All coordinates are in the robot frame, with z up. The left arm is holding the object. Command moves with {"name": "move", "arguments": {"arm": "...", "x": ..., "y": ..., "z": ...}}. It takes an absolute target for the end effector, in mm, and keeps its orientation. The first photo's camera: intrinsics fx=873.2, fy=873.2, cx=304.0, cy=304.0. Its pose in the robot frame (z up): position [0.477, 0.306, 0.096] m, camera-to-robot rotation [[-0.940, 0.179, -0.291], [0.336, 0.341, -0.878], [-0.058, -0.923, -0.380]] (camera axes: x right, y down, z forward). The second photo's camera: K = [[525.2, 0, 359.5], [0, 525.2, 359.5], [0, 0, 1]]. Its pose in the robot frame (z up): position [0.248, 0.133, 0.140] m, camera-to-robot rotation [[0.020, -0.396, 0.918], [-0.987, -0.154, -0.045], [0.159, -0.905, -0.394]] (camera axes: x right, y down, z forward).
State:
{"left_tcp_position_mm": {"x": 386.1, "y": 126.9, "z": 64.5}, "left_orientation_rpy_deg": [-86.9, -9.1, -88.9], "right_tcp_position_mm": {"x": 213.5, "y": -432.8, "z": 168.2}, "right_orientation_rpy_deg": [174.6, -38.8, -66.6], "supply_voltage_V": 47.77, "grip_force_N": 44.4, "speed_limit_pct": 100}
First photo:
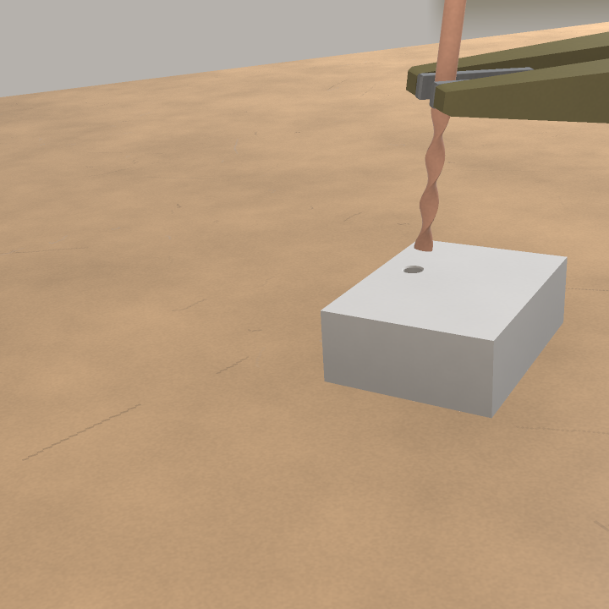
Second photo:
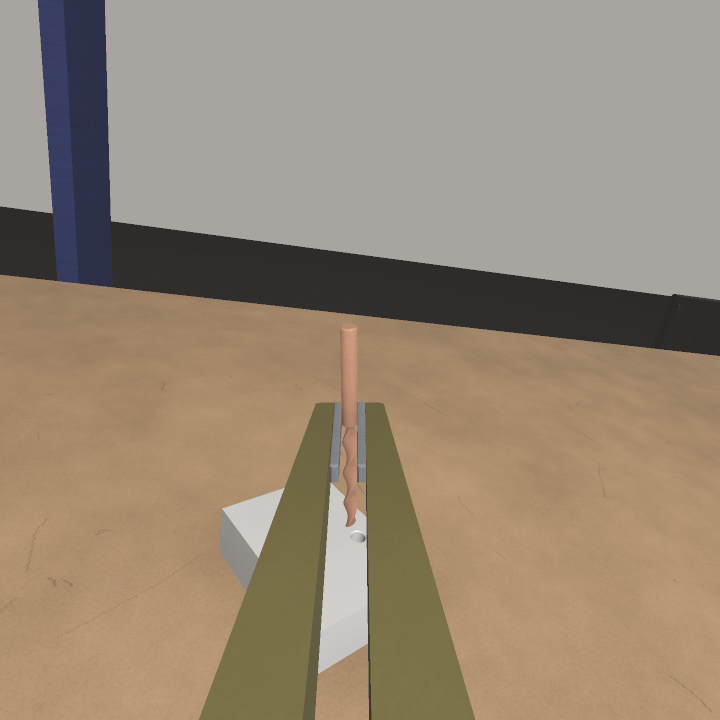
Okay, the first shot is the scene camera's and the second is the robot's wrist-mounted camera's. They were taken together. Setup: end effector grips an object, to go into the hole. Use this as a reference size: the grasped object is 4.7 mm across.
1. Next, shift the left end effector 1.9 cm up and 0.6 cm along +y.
{"name": "move", "arguments": {"arm": "left", "x": 386.1, "y": 132.9, "z": 83.5}}

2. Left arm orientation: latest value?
[-86.9, -9.1, -88.9]

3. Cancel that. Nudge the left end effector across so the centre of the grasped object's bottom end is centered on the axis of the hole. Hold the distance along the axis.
{"name": "move", "arguments": {"arm": "left", "x": 387.4, "y": 123.5, "z": 64.5}}
